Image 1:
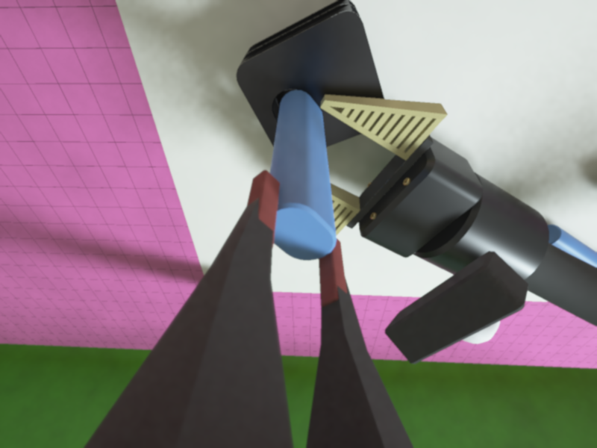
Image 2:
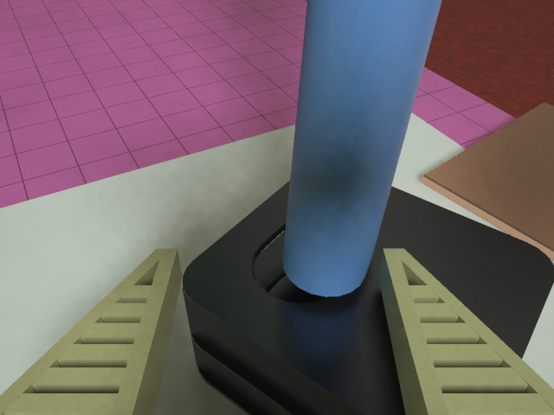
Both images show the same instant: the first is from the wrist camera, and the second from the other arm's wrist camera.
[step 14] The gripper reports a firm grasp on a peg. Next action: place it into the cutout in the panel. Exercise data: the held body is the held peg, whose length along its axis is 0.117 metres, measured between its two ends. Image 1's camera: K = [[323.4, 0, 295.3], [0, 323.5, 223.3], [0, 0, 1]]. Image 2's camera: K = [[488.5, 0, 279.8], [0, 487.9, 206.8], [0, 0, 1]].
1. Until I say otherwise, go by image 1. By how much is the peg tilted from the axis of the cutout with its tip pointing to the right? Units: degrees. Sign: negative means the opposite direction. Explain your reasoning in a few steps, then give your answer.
Tip at (301, 112)
50 mm back along its center line: (301, 149)
If it were straight, that would be at (297, 152)
The difference has a component of 2.7 px to the right
At about 1.92 px/mm, that's 2.7 / 1.92 = 1.4 mm
Its rear end leans asin(1.4 / 50) = 2° that way, so its tip points to the left
=> -2

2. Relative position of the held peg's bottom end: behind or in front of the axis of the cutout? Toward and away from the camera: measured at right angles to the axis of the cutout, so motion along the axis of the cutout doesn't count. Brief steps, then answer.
Image 1: tip at (301, 112), cutout at (294, 115)
Image 2: tip at (328, 255), cutout at (308, 255)
Let g be the gap along the axis, d the offset away from image 1's camera, and s the offset to the right in image 1
s ≈ 4.2 mm
In image 1 it looks -2.3 mm out along the axis: 0.41 g + 0.91 d - 0.02 s = -2.3
In image 2 it looks 0.4 mm out along the axis: 0.69 g - 0.34 d - 0.64 s = 0.4
Solving: g = 2.7 mm, d = -3.6 mm
=> In front

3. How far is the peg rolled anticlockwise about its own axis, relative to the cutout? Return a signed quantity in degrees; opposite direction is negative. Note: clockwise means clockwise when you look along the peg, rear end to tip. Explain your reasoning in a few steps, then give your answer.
Across its tip, its midline runs from (290, 121) to (313, 102)
Matched to the cutout, that would run from (288, 118) to (315, 106)
So it's rolled about 15° anticlockwise
=> 15

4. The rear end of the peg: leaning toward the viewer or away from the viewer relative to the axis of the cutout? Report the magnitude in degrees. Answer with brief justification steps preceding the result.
If it were straight, the peg would be seen about 24° from end-on
It's seen about 21° from end-on
Its rear end leans 24 - 21 = 3° toward the viewer, so its tip points away from the viewer
=> 3 deg toward

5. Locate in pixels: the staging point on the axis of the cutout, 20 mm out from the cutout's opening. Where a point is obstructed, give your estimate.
(292, 129)

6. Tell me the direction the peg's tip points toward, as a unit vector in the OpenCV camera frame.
[0.02, -0.65, 0.76]

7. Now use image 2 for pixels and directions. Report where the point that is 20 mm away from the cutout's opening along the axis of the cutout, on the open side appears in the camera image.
(312, 198)

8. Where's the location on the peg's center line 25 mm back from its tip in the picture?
(342, 180)

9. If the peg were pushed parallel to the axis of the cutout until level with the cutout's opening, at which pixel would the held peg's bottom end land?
(328, 262)

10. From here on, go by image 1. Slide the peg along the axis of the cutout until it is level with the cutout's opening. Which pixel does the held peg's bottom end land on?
(301, 110)
